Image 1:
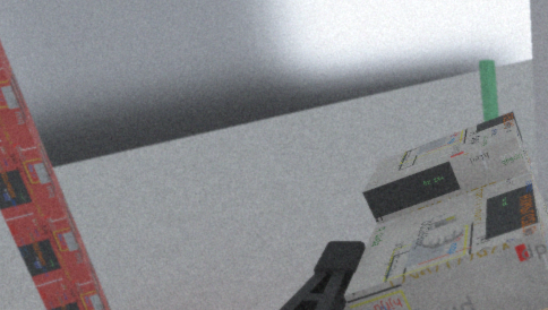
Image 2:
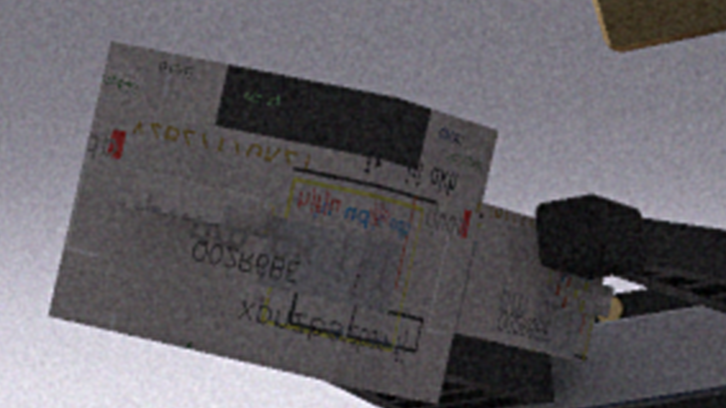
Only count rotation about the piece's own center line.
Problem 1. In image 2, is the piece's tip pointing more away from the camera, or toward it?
toward
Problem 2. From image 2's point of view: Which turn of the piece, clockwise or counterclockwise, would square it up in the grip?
counterclockwise
